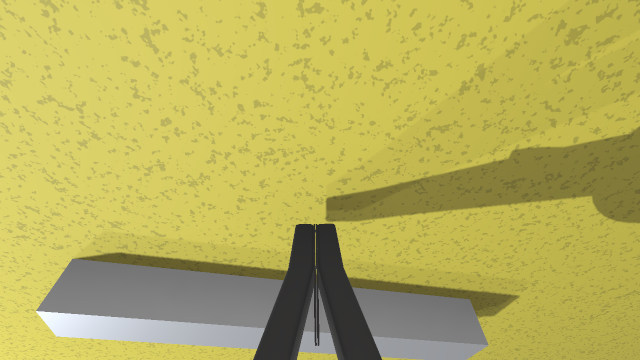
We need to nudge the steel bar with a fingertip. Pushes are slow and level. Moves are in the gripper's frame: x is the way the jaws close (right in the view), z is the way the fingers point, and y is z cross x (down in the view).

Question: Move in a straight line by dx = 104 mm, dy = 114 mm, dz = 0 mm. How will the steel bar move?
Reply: It slides, and turns clockwise by about 10° (seen from above).

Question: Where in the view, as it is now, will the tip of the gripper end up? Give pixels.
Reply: (465, 337)

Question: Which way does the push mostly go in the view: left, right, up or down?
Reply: right

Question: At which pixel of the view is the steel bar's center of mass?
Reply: (287, 315)
